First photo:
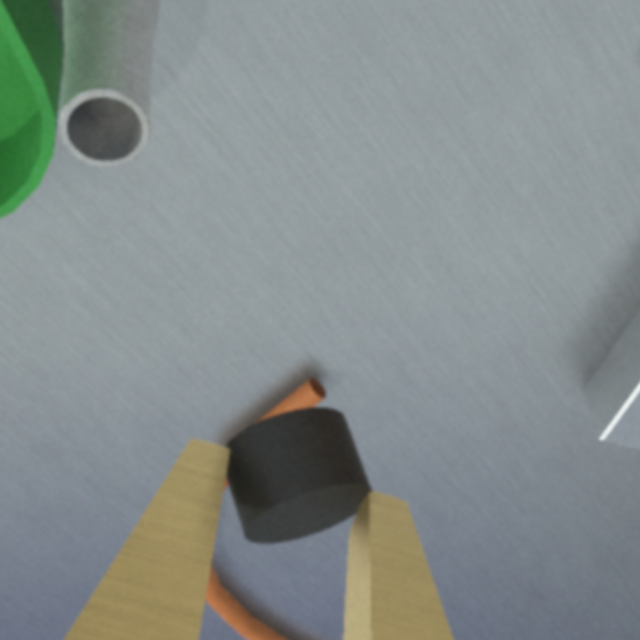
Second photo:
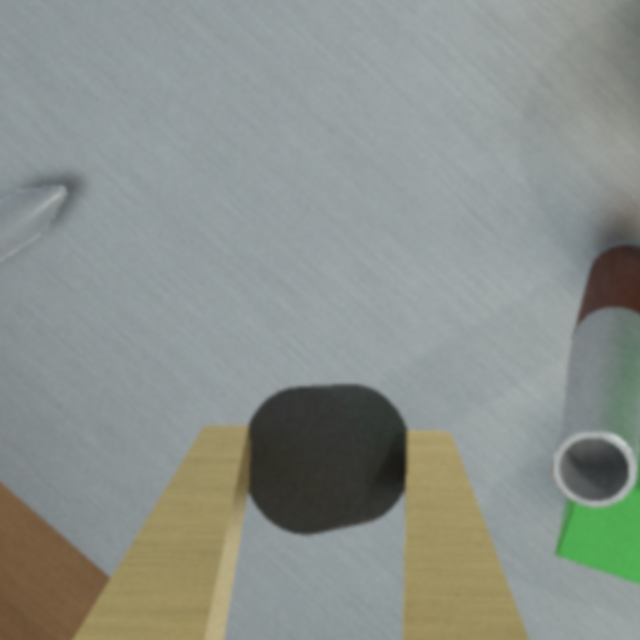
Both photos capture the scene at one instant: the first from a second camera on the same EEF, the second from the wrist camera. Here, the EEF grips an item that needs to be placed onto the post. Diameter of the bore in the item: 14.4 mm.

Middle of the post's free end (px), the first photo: (104, 129)
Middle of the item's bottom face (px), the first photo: (282, 437)
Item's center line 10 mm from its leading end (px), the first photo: (304, 502)
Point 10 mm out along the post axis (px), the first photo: (102, 166)
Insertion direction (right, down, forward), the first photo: [-0.12, -0.64, 0.75]
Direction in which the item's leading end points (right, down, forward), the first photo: [-0.33, -0.85, 0.40]
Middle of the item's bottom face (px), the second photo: (352, 453)
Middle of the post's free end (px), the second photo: (594, 469)
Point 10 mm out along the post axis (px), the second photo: (589, 497)
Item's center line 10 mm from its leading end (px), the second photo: (310, 459)
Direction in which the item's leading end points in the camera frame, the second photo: [0.48, 0.03, 0.88]
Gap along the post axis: 40.6 mm
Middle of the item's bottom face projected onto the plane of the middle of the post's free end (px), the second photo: (411, 345)
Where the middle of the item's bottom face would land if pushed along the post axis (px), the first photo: (265, 262)
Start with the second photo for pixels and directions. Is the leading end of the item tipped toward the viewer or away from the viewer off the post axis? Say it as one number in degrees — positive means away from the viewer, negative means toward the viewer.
12.6
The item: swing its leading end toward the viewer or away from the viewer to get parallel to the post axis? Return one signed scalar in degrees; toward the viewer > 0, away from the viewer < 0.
12.6
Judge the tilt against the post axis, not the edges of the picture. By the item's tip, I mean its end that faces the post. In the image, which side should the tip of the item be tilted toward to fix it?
Left
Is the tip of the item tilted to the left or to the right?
The tip is tilted to the right.
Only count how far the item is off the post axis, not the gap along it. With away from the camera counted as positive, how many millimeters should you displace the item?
9.8 mm
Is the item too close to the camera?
Yes.
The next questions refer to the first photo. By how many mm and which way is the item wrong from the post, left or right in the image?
23.9 mm right
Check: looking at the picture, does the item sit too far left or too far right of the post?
Too far right
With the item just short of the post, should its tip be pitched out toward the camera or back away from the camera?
Back away from the camera
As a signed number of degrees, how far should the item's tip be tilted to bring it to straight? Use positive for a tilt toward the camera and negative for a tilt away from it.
-22.6°
